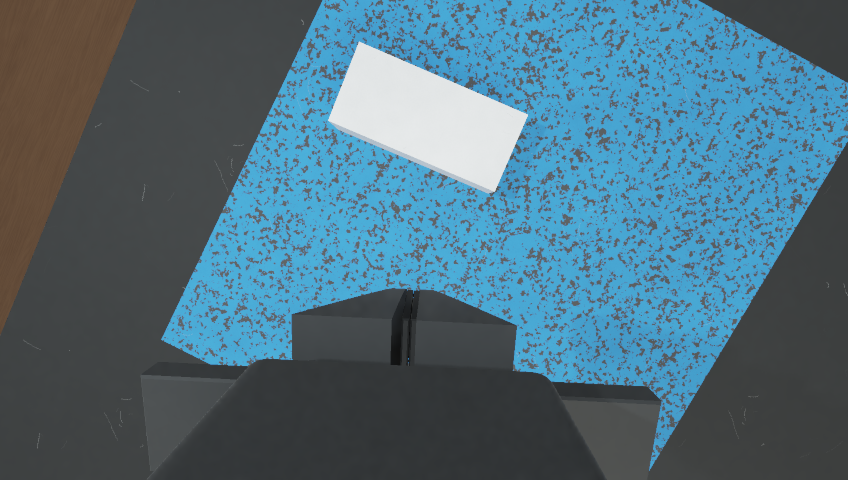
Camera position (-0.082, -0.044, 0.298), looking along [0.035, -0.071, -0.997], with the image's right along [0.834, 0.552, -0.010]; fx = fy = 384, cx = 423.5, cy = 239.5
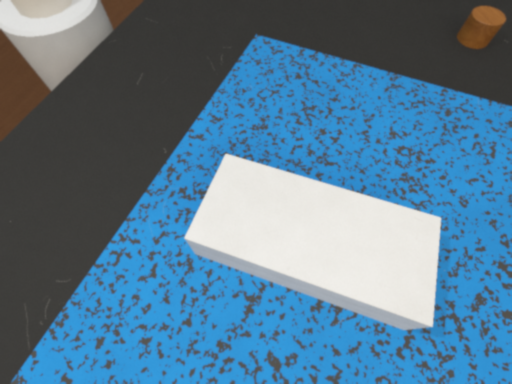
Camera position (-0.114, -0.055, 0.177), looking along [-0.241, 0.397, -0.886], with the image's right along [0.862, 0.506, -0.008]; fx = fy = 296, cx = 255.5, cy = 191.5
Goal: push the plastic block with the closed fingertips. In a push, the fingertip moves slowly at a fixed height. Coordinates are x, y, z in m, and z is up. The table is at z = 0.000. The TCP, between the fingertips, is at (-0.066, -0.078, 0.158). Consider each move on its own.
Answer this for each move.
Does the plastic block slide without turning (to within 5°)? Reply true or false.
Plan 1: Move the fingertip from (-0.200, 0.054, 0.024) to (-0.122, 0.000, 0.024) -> false
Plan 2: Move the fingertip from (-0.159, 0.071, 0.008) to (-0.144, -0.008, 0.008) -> false
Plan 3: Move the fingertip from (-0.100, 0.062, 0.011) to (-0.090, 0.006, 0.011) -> false
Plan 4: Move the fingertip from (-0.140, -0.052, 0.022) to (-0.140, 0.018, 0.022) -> false
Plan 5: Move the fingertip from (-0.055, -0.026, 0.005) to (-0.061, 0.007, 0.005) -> false
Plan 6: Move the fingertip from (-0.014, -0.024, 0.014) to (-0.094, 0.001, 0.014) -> false
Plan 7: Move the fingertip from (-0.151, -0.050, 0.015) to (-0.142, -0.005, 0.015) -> false
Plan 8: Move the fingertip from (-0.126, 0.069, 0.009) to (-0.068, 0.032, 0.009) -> false
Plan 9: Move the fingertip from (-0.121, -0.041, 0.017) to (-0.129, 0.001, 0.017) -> false
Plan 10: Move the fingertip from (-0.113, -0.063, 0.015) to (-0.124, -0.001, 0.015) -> false
